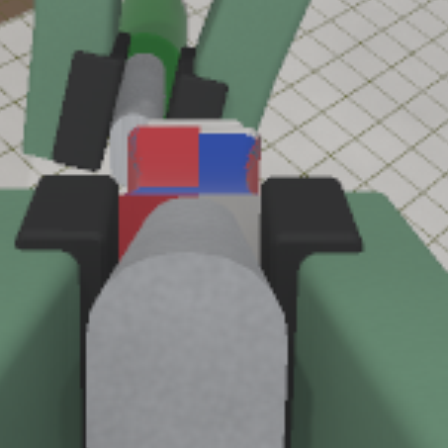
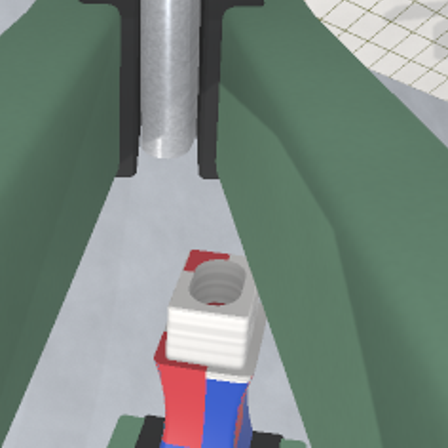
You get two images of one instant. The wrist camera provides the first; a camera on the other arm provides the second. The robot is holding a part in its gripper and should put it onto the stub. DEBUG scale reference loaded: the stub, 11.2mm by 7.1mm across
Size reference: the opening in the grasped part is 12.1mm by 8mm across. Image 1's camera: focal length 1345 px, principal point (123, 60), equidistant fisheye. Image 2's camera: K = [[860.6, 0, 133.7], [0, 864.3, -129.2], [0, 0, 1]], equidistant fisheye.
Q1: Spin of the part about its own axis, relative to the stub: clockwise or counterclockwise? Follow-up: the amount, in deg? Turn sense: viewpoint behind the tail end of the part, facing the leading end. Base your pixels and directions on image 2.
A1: clockwise, 1 degree
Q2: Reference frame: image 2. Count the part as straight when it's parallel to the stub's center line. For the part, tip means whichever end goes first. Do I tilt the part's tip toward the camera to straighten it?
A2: Yes.
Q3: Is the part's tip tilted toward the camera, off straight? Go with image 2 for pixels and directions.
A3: No.
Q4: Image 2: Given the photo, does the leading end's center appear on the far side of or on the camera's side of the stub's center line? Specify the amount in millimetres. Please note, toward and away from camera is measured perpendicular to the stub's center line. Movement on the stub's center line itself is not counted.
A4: camera's side, 5.1 mm
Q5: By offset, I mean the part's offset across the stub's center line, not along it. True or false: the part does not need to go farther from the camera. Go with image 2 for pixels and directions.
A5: False
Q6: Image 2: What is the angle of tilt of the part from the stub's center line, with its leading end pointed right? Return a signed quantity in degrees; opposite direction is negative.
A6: 1
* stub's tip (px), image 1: (134, 151)
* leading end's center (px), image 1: (193, 183)
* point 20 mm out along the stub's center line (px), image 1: (127, 201)
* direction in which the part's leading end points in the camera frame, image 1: [0.06, -0.16, 0.99]
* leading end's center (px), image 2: (217, 281)
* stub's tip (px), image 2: (169, 137)
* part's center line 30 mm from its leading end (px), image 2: (206, 415)
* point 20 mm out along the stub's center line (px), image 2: (169, 244)
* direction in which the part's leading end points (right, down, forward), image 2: [0.02, -0.99, -0.17]
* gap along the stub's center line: 23.2 mm
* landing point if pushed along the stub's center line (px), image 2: (223, 157)
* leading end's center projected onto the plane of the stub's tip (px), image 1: (194, 128)
